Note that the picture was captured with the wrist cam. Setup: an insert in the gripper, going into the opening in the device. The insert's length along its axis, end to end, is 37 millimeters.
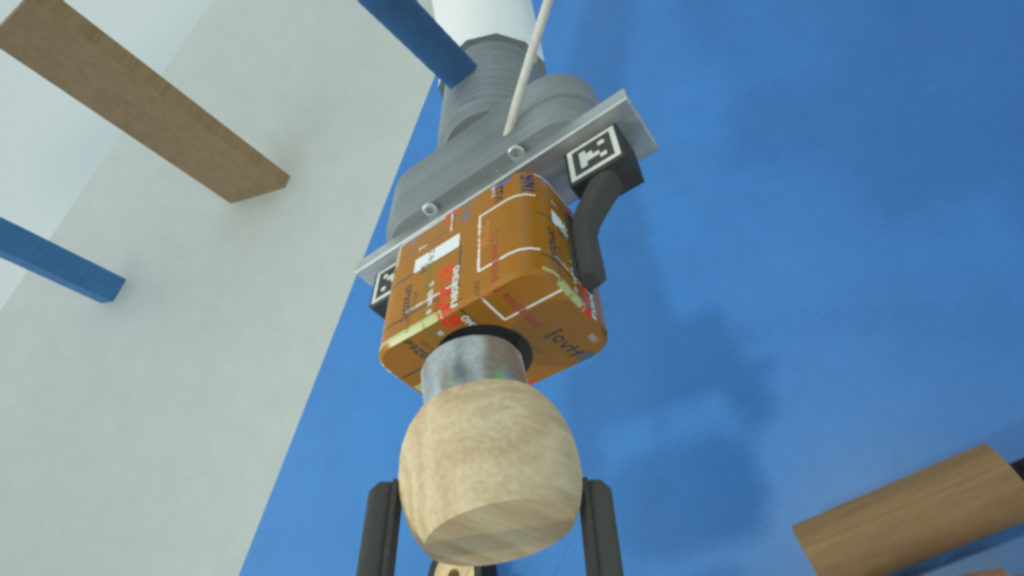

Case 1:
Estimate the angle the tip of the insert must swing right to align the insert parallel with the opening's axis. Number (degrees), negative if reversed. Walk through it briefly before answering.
Tip at (471, 366)
30 mm back along its center line: (494, 495)
If it were straight, that would be at (467, 494)
The difference has a component of 27.0 px right
At about 5.44 px/mm, that's 27.0 / 5.44 = 5.0 mm
Its back end leans asin(5.0 / 30) = 10° that way, so its tip points left
Answer: 10

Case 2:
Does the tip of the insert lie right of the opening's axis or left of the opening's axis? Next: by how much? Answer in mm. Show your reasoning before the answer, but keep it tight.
Tip at (471, 366), opening at (484, 357)
Gap along the axis ≈ 10.0 mm
Pushed straight in, it lands at (472, 333)
Its miss has a component of 12.2 px left
Scale that way ≈ 4.2 px/mm
Offset = 12.2 / 4.2 = 2.9 mm
Answer: 2.9 mm left

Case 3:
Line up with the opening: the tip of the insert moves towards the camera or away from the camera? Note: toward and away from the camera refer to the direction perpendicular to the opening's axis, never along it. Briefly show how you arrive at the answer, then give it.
Tip at (471, 366), opening at (484, 357)
Gap along the axis ≈ 10.0 mm
Pushed straight in, it lands at (472, 333)
Its miss has a component of 24.3 px towards the camera
Scale that way ≈ 2.78 px/mm
Offset = 24.3 / 2.78 = 8.7 mm
Answer: away

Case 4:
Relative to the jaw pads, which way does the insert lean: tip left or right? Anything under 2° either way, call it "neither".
left

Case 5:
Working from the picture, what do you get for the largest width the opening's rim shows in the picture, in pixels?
97

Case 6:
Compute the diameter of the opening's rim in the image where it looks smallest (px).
63

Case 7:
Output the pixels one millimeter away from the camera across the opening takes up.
2.7

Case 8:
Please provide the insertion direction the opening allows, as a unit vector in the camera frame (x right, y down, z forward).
[-0.02, -0.68, 0.73]

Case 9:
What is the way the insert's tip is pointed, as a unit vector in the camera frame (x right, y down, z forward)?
[-0.19, -0.70, 0.69]
